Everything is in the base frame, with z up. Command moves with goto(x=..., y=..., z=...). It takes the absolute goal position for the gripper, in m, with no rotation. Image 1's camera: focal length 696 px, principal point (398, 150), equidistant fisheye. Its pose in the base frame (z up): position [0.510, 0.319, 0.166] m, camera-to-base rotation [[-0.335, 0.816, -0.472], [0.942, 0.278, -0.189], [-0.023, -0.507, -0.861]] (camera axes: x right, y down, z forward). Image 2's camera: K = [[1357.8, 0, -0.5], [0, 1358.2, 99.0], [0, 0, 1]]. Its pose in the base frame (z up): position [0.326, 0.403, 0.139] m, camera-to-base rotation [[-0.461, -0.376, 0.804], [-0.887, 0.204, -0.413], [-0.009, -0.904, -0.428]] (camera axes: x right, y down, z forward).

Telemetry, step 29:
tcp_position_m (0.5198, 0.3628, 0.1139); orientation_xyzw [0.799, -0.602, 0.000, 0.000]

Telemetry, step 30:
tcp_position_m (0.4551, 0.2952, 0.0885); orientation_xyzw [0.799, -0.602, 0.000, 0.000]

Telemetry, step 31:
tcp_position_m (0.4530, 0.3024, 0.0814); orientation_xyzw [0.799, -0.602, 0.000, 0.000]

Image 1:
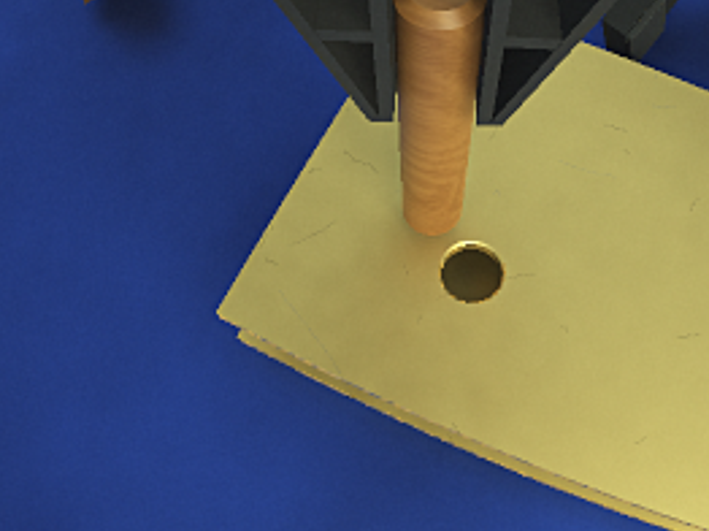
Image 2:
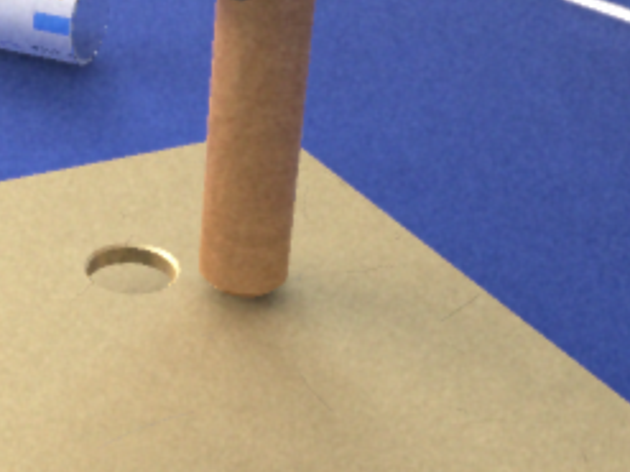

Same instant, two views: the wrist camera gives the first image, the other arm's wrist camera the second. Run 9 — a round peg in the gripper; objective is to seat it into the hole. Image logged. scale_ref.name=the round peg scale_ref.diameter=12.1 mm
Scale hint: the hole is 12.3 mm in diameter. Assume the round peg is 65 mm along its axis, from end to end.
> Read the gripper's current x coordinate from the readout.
0.4530
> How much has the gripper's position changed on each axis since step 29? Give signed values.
(-0.0668, -0.0604, -0.0325)
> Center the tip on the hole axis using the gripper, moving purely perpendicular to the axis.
goto(x=0.4629, y=0.3140, z=0.0814)
